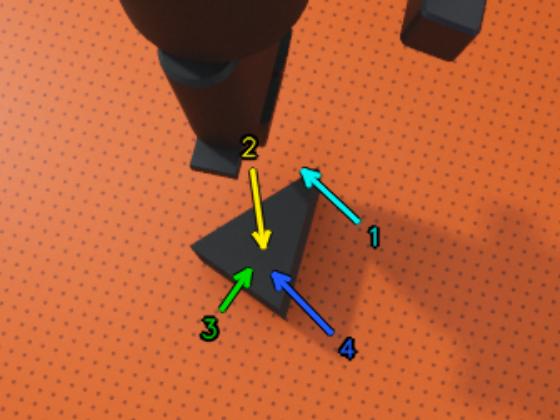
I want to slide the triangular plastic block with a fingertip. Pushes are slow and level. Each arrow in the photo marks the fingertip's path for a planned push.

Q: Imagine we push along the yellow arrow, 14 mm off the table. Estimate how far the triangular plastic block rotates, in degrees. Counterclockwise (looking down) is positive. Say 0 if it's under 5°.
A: 0
